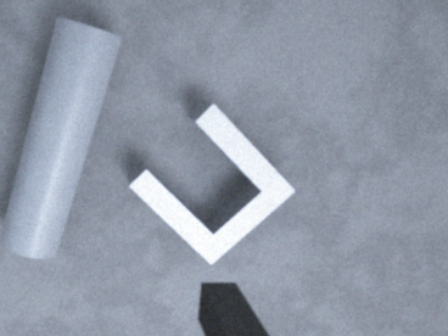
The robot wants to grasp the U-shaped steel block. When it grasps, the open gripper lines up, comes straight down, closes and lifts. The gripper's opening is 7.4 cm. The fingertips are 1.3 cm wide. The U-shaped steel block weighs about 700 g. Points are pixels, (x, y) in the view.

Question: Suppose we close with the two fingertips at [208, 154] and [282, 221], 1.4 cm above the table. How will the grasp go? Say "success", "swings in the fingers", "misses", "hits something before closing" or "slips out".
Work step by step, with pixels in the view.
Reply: Way in: clear.
The fingers overlap it by 1.5 cm from their tips.
Width at the pads: 1.5 cm
Once gripped, the pads press on it head-on.
Weight: about 700 g
Center of mass: [214, 189], 2.7 cm horizontally from the middle of where it's gripped
The pads can hold that.
Answer: success
